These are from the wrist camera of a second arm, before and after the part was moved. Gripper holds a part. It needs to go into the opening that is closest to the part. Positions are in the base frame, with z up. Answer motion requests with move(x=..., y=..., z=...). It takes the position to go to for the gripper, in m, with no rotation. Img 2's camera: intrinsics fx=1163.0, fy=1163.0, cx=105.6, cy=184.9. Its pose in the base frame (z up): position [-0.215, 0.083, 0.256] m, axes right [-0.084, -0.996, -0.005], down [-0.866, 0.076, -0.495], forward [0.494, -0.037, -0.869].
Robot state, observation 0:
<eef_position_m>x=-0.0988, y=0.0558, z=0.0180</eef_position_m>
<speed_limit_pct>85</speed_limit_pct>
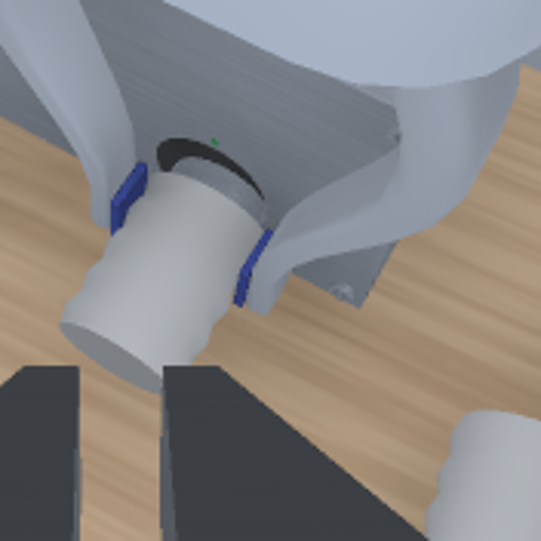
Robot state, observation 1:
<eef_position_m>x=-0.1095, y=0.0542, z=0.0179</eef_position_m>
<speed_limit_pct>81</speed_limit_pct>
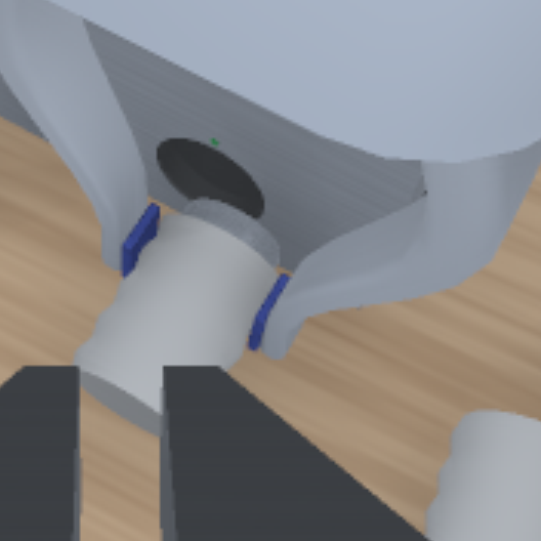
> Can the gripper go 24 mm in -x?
move(x=-0.1335, y=0.0542, z=0.0179)
